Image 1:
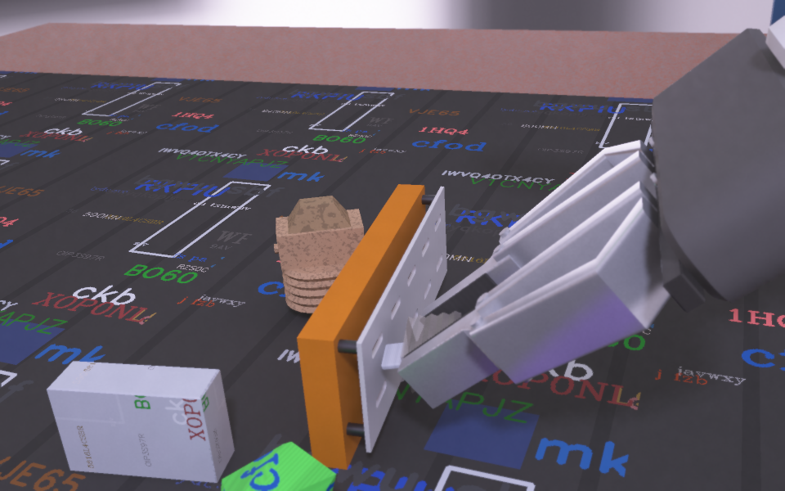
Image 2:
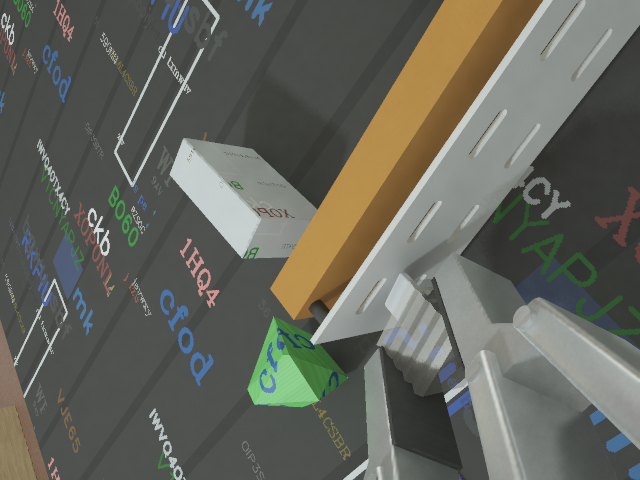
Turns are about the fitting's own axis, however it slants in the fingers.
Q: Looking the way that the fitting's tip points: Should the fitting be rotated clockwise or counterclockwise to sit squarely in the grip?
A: clockwise
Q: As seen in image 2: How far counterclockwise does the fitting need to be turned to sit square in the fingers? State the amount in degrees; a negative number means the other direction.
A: -9
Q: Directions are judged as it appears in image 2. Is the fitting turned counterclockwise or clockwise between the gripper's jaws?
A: counterclockwise
